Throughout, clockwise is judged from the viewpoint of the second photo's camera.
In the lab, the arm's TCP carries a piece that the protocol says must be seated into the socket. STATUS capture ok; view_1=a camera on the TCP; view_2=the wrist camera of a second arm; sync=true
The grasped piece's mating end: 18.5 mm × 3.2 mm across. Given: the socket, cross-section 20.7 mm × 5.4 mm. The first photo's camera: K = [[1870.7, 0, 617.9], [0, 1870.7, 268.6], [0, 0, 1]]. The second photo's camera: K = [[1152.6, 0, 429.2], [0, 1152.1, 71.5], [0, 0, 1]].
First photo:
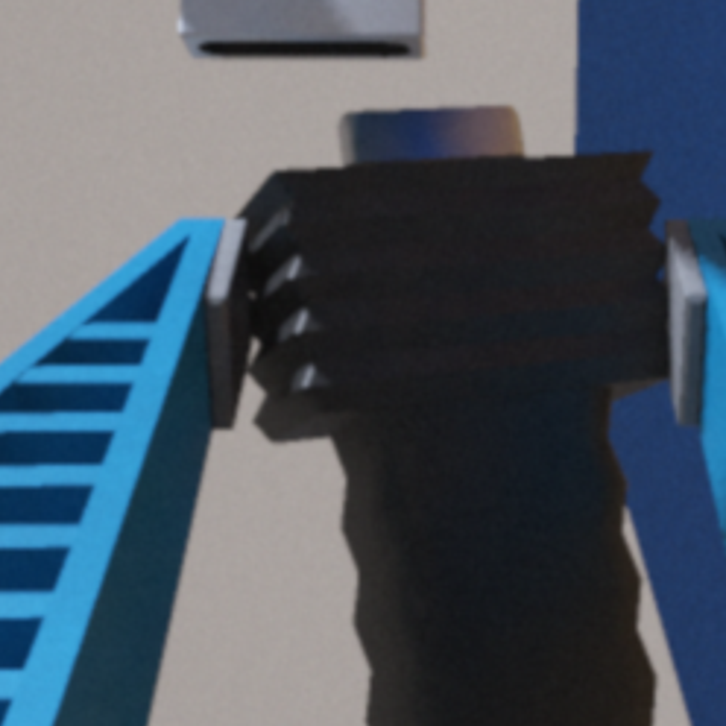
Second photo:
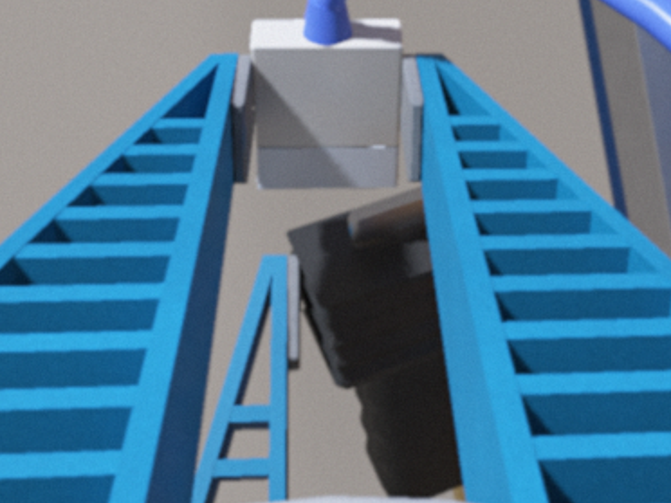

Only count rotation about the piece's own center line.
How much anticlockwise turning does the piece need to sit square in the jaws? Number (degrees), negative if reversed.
-18

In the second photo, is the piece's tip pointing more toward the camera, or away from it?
toward
